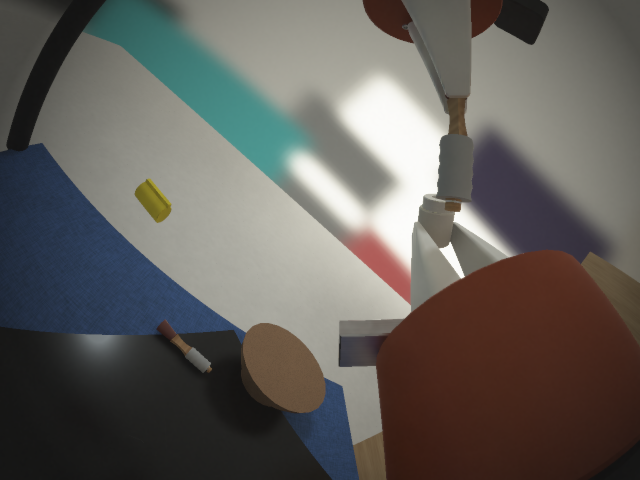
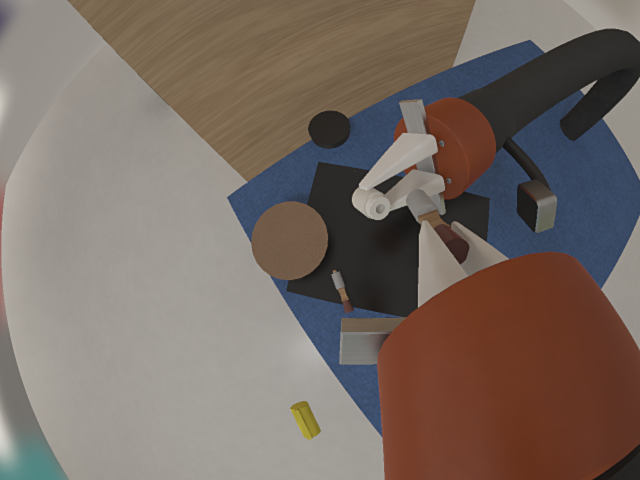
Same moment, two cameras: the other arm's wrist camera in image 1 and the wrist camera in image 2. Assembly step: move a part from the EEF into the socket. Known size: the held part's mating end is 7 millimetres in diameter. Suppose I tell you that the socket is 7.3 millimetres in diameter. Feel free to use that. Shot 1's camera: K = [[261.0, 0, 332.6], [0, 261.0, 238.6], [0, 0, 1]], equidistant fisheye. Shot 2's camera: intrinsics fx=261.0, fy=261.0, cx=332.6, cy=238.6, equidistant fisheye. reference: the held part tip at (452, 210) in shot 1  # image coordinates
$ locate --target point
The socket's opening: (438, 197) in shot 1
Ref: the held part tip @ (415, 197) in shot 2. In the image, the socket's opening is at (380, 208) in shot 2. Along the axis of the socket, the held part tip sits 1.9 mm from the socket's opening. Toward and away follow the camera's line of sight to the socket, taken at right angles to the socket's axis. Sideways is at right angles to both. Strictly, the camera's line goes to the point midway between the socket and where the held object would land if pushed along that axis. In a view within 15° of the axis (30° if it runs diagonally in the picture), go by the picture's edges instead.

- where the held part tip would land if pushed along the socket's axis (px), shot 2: (413, 196)
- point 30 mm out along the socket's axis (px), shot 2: (406, 226)
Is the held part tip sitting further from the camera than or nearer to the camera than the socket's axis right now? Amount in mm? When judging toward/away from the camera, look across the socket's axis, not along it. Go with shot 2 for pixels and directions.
20.6 mm further
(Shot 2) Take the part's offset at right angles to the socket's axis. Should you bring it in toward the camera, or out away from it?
In toward the camera
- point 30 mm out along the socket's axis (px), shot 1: (444, 140)
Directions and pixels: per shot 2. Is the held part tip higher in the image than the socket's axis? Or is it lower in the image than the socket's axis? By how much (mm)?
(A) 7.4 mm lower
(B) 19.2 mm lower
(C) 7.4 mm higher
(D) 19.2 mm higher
D
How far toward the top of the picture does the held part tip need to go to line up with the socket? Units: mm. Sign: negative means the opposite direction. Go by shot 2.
-19.2
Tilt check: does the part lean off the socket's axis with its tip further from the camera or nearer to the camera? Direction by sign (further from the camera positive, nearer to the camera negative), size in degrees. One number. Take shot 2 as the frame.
19
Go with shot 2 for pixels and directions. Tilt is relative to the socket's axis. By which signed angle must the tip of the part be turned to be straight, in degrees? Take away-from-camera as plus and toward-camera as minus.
-19°
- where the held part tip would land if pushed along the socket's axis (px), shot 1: (451, 214)
